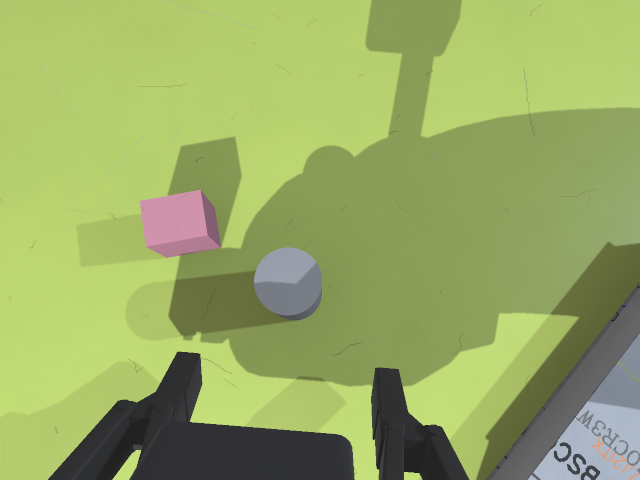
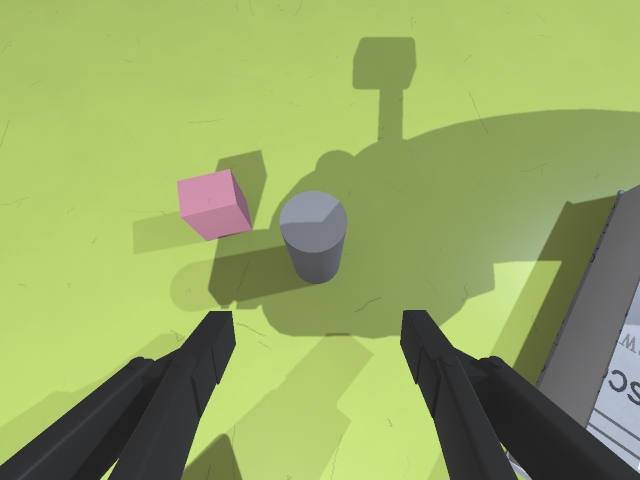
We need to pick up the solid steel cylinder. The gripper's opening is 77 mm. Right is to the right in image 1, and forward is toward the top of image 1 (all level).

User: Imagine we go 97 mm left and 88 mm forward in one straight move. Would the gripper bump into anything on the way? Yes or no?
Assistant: Yes
